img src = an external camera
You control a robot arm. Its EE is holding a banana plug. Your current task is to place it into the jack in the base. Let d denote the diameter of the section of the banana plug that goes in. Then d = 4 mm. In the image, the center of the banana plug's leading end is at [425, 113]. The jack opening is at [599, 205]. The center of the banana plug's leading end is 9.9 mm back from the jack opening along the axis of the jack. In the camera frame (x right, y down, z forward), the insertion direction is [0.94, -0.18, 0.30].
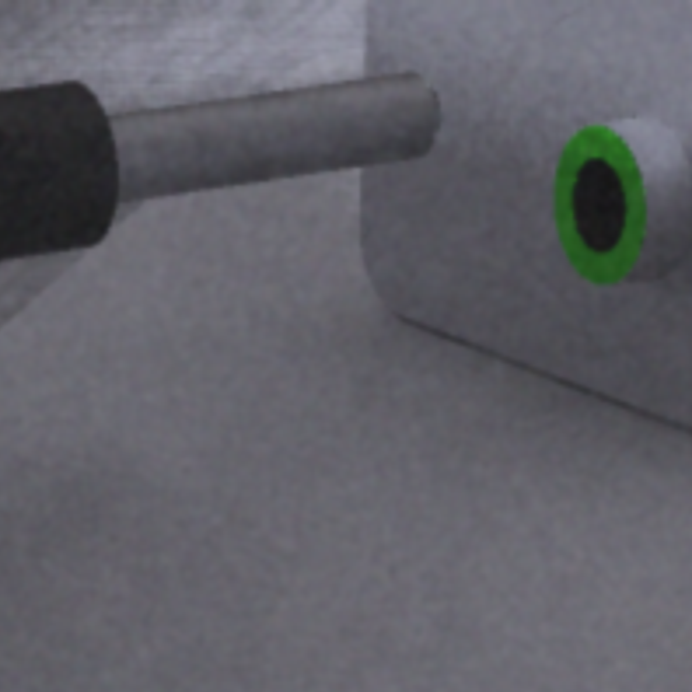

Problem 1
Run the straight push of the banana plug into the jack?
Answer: No. Shift the banana plug 5.4 mm toward the bottom of the picture and 1.5 mm away from the viewer. Then slide it straight in.
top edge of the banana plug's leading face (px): [421, 83]
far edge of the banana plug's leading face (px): [409, 116]
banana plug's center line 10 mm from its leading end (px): [235, 141]
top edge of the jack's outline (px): [594, 156]
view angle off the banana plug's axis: 59°
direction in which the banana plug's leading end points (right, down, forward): [0.94, -0.19, 0.29]
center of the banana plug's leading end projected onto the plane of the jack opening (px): [606, 89]
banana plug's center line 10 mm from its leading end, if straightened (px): [235, 138]
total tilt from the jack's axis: 1°
